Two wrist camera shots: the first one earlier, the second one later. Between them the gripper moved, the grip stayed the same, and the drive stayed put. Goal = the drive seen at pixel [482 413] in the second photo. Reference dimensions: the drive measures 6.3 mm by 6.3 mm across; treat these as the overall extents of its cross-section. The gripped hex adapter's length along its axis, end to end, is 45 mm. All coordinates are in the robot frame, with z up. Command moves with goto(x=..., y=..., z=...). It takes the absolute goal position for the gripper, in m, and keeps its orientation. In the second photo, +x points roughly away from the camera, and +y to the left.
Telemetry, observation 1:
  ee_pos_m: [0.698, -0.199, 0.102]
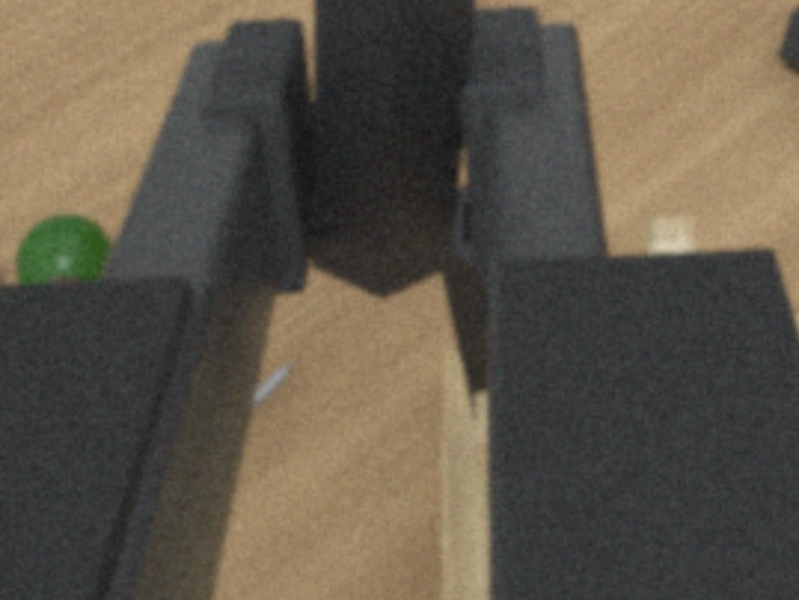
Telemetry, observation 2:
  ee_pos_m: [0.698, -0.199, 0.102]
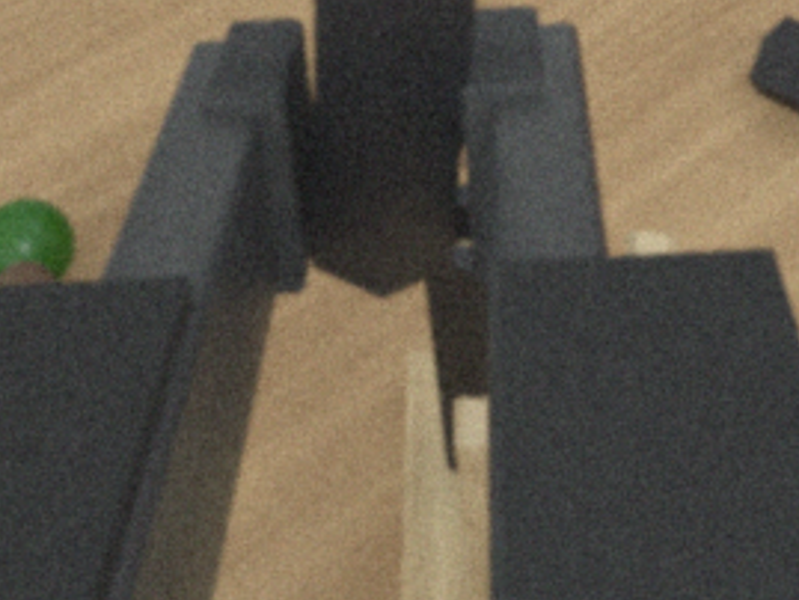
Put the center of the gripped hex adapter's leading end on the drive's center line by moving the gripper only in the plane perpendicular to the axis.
goto(x=0.697, y=-0.207, z=0.102)

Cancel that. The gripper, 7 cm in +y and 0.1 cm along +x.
goto(x=0.699, y=-0.129, z=0.102)
